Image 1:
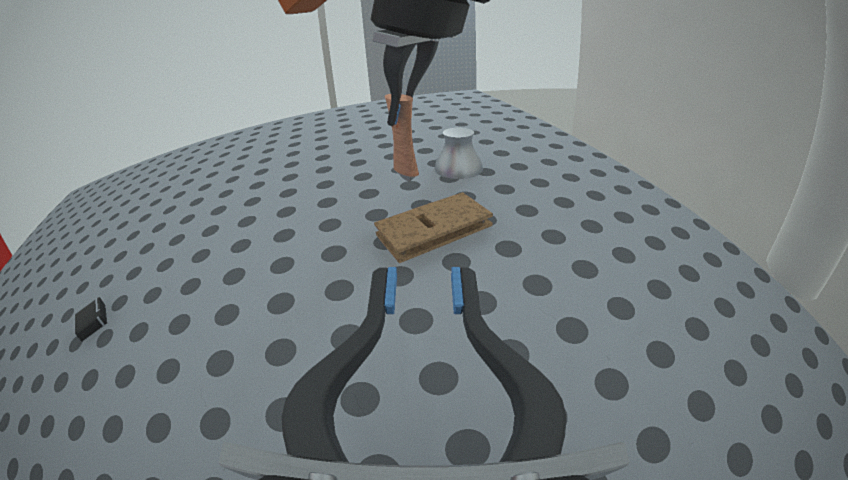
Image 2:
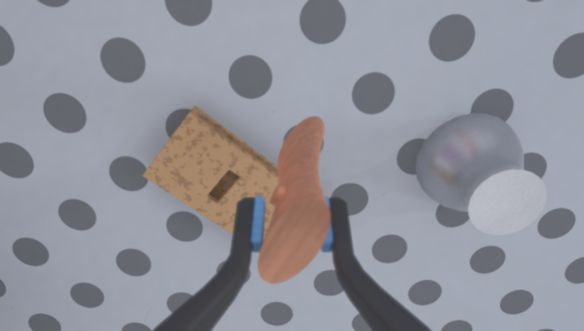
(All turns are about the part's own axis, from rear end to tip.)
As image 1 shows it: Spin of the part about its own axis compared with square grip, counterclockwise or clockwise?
Clockwise
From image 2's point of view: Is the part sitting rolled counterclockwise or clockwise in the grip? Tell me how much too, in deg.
Clockwise, 29 degrees
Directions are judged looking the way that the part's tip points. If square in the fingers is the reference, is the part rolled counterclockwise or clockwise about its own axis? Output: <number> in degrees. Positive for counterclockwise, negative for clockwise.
-29
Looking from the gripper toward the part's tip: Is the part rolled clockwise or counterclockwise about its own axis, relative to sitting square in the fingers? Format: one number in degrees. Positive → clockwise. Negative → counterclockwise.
29
